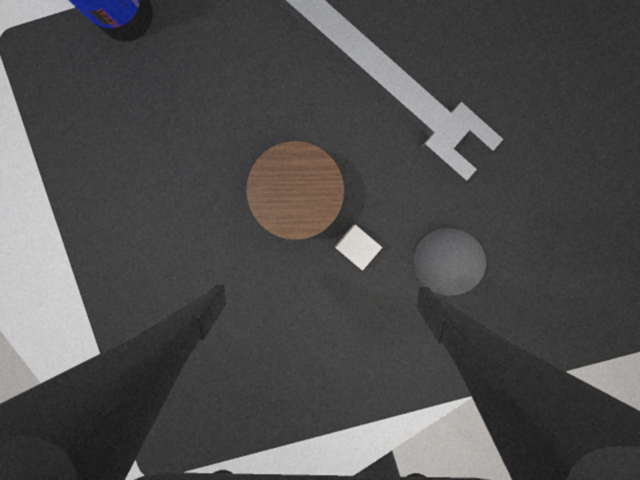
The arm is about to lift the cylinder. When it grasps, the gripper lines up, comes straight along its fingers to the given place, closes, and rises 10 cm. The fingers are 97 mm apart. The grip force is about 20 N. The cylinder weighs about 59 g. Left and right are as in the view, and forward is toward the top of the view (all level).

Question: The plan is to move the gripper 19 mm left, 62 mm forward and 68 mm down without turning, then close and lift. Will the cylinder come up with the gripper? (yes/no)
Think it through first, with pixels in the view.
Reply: Open fingertips: (231, 189) and (361, 190)
Their height above the table: 14 mm
Way in: clear.
The fingers overlap it by 15 mm from their tips.
Width at the pads: 67 mm
Once gripped, the pads press on it head-on.
Weight: about 59 g
Center of mass: (297, 193)
The pads can hold that.
Answer: yes

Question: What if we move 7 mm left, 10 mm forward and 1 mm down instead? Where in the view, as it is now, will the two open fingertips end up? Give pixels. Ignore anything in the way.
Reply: (212, 275) and (403, 278)

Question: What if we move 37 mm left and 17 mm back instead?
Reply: (153, 326) and (343, 329)

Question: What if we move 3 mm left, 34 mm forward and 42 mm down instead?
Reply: (242, 227) and (390, 228)

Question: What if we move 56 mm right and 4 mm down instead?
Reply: (336, 293) and (524, 295)
